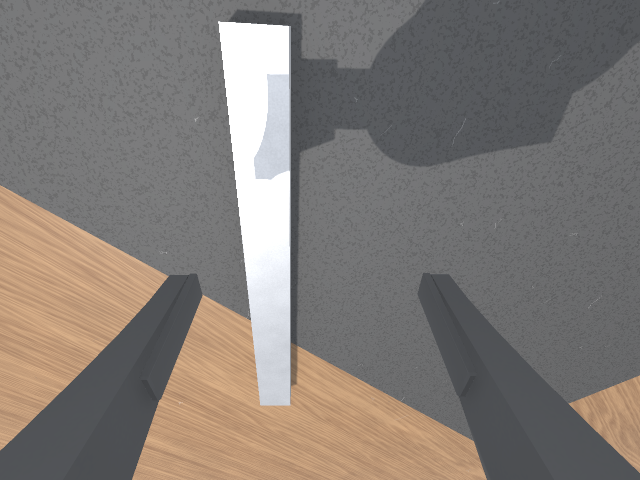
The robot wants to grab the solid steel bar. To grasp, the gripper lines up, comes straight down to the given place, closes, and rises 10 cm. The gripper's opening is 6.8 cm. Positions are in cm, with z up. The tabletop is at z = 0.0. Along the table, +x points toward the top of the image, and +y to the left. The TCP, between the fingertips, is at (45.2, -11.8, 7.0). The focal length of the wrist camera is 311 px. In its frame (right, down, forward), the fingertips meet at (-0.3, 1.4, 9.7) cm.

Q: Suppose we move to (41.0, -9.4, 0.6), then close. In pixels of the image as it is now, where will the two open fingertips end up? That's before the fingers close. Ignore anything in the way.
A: (206, 261) and (329, 261)

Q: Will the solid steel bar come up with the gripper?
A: Yes
